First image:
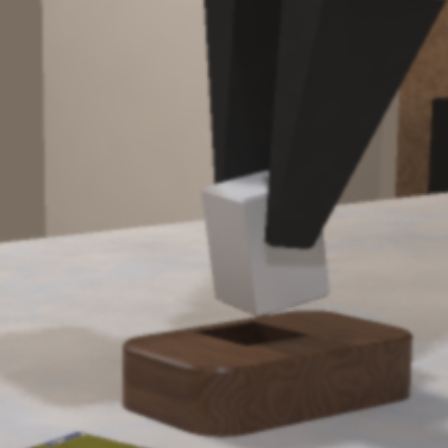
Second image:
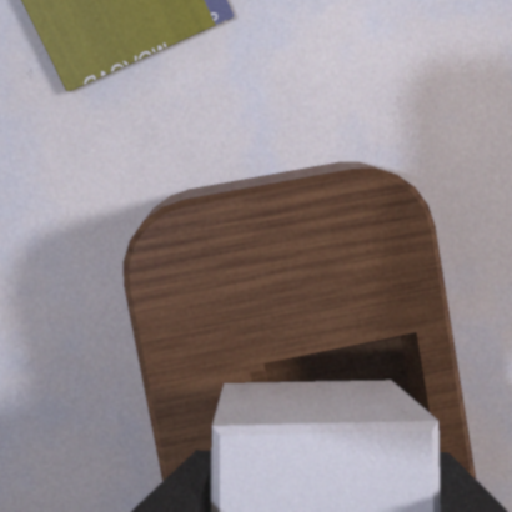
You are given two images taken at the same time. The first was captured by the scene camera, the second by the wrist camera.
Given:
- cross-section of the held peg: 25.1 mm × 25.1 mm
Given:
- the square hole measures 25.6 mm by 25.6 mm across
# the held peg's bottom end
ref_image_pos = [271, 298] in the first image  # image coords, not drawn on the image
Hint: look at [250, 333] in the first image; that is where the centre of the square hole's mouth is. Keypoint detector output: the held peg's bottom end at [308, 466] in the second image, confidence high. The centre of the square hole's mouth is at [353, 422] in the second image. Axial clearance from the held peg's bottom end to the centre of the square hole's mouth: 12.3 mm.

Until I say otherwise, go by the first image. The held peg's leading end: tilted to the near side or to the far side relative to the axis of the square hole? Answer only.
Far side
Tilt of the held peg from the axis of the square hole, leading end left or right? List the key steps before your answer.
Leading end at [271, 298]
30 mm back along its center line: [260, 203]
If it were straight, that would be at [274, 200]
The difference has a component of 13.5 px left
At about 3.41 px/mm, that's 13.5 / 3.41 = 4.0 mm
Its back end leans asin(4.0 / 30) = 8° that way, so its leading end points right
So: Right
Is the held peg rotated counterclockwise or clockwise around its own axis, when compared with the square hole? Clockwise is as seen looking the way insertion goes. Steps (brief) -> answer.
Across its leading end, its midline runs from [238, 308] to [304, 289]
Matched to the square hole, that would run from [242, 310] to [300, 287]
So it's rolled about 11° clockwise
So: Clockwise
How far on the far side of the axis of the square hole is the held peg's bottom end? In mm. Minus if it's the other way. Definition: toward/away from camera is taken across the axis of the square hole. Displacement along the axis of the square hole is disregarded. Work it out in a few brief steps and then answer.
The first image: leading end at [271, 298], square hole at [250, 333]
The second image: leading end at [308, 466], square hole at [353, 422]
Let g be the gap along the axis, d the offset away from the first image's camera, and s the offset to the right in the first image
s ≈ 6.2 mm
In the first image it looks 10.6 mm out along the axis: 0.98 g + 0.22 d = 10.6
In the second image it looks 3.2 mm out along the axis: 0.37 g + 0.74 d + 0.56 s = 3.2
Solving: g = 12.3 mm, d = -6.5 mm
So: -6.5
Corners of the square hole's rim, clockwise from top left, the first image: [192, 331], [255, 321], [310, 335], [246, 346]
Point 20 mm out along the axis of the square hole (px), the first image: [251, 269]
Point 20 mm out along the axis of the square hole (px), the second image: [374, 472]
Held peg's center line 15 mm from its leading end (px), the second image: [314, 492]
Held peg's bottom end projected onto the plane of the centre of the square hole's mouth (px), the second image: [301, 436]
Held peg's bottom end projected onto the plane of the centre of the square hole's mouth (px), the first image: [271, 338]
